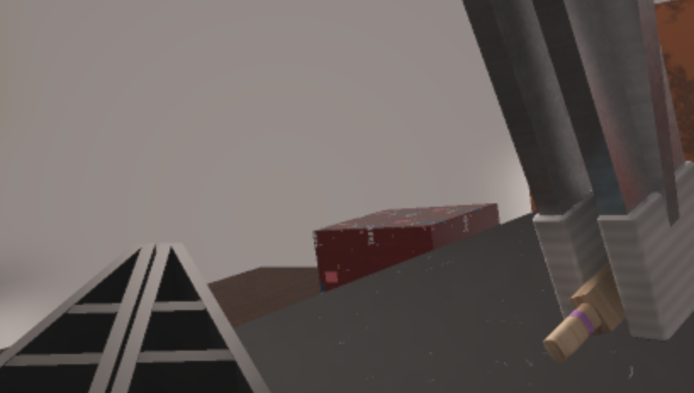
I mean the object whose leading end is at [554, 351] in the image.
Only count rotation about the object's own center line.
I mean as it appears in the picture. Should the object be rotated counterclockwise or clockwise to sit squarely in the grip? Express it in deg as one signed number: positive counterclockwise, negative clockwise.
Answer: -19.7
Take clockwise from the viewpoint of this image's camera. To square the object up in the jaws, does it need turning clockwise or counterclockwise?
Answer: clockwise
